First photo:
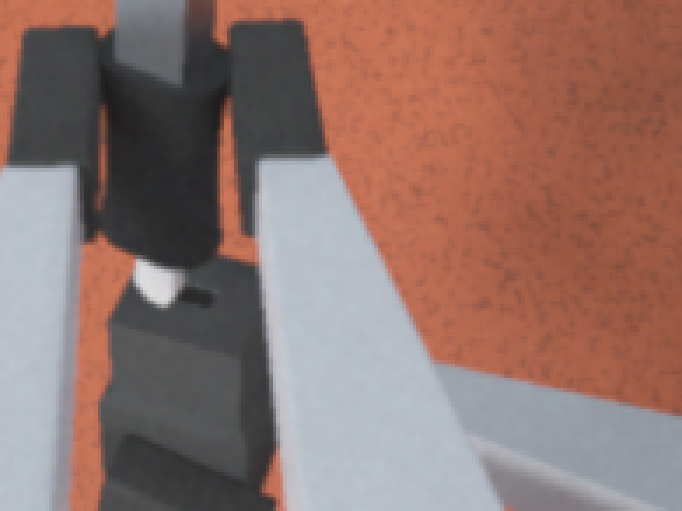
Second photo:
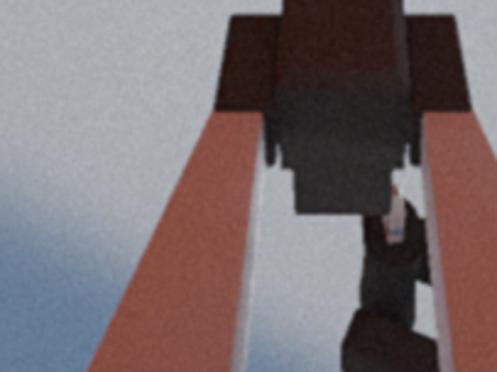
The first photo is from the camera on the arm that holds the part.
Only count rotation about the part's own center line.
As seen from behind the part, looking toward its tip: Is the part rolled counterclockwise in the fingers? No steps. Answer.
No
